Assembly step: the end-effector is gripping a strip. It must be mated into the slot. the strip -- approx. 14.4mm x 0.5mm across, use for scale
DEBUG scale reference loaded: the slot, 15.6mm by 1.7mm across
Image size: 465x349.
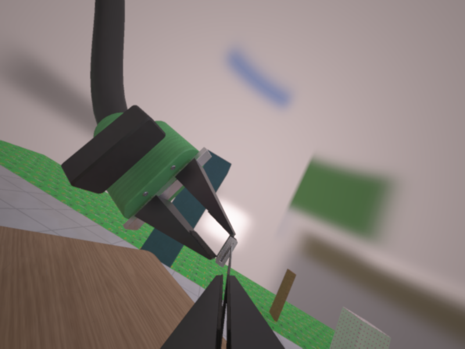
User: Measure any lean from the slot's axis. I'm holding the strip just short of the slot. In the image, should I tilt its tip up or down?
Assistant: Down
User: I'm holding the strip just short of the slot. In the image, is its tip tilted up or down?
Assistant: Up
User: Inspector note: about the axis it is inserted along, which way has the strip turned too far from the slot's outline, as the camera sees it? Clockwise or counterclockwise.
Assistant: counterclockwise
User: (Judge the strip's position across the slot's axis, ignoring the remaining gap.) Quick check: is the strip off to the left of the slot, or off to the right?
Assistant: It's off to the right.
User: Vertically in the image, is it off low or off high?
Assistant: High
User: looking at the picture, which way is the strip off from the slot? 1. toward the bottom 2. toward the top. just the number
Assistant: 2
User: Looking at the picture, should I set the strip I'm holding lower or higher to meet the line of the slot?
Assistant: lower
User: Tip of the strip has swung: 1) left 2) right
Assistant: 2
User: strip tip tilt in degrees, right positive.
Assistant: 5
